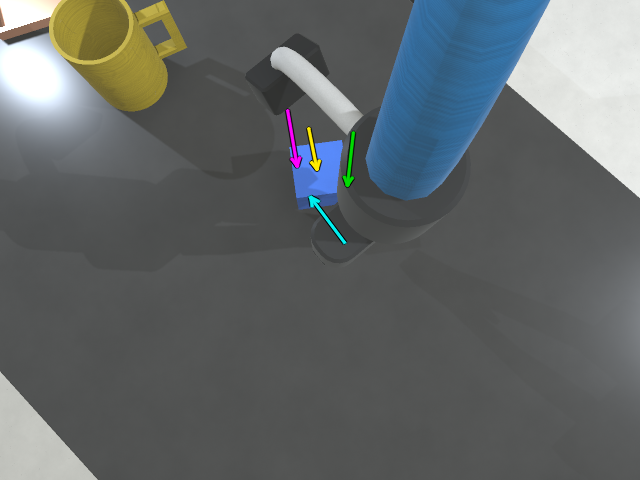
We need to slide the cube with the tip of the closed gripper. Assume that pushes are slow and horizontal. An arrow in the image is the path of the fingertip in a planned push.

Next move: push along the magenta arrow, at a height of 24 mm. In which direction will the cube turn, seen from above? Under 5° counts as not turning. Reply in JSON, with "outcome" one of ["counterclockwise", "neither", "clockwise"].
{"outcome": "counterclockwise"}
